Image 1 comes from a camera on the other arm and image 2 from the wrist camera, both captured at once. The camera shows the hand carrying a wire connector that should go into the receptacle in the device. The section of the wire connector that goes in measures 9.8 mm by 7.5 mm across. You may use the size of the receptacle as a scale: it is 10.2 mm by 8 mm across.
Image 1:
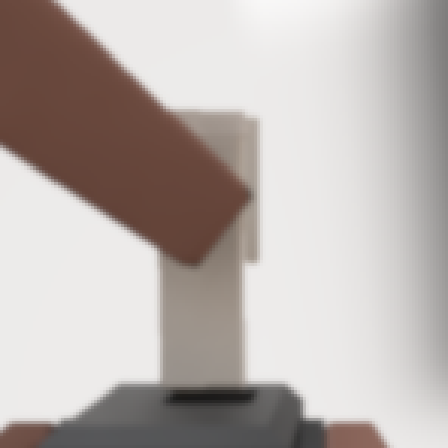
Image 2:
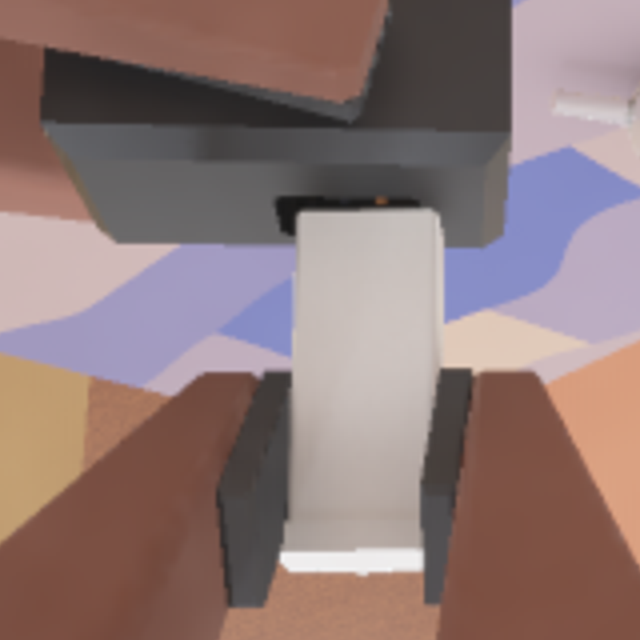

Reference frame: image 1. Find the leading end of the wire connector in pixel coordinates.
(205, 383)
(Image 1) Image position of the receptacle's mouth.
(212, 395)
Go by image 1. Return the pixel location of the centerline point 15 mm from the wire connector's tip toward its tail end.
(202, 217)
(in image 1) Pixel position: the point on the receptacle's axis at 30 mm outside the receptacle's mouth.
(206, 52)
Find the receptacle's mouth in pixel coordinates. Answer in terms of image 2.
(349, 217)
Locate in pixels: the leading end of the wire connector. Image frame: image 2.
(372, 226)
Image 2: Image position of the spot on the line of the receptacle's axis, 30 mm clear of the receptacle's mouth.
(338, 639)
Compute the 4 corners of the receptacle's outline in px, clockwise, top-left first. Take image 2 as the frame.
(271, 196), (420, 198), (422, 238), (282, 235)
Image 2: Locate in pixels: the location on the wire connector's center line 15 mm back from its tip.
(368, 432)
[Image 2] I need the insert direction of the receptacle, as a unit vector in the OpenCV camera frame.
[-0.01, -0.96, 0.26]
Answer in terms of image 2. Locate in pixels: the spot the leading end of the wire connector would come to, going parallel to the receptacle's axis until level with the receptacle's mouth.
(372, 214)
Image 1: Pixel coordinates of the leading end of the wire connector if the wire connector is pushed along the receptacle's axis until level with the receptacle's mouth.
(205, 393)
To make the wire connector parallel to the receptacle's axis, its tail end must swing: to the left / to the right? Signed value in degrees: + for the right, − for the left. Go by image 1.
0.0
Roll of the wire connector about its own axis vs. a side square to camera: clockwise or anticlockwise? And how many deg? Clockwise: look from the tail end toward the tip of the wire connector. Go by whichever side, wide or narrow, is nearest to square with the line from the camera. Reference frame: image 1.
2.2 degrees clockwise
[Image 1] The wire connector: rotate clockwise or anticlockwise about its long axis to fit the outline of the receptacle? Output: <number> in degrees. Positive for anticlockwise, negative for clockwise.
-4.1
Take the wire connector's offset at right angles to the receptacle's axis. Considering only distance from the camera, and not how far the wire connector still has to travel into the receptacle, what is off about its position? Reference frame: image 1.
It is too far from the camera
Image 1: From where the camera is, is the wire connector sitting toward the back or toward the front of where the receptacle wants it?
back
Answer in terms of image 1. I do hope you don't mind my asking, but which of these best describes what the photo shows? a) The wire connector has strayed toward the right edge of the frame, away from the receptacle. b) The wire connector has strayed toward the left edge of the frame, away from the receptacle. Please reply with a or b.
b
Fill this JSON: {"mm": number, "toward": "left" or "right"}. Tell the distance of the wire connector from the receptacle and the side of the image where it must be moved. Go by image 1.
{"mm": 0.6, "toward": "right"}
